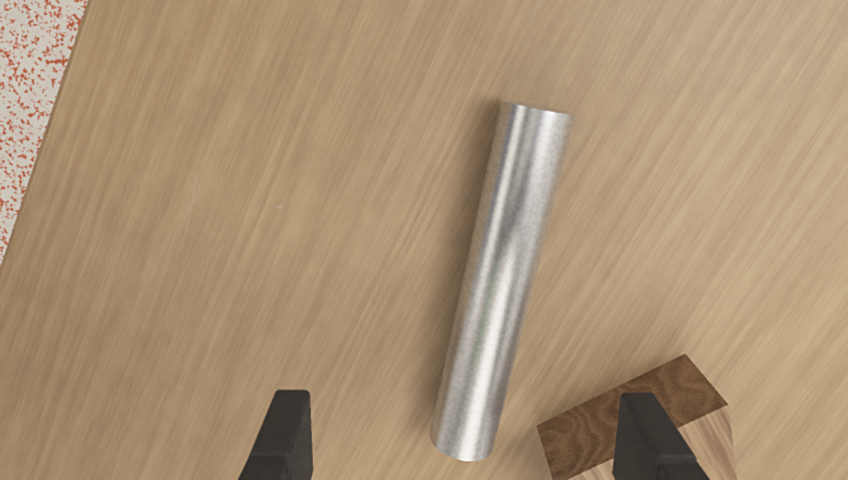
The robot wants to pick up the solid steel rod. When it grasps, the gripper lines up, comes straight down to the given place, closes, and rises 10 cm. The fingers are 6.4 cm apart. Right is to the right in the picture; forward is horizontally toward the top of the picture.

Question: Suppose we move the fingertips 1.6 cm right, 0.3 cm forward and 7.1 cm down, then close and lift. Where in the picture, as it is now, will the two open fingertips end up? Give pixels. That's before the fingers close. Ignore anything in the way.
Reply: (400, 294) and (604, 296)

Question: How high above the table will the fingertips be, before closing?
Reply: 2.0 cm

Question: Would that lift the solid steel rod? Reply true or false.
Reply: false

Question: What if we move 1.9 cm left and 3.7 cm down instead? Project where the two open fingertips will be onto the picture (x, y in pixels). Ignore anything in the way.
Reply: (263, 352) and (505, 354)

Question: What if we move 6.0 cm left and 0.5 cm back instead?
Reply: (32, 454) and (333, 456)

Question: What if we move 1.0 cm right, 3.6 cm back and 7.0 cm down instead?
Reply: (382, 408) and (578, 409)

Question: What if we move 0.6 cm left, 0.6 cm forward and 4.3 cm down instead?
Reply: (313, 322) and (550, 324)

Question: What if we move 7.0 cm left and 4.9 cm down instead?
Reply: (89, 333) and (317, 335)
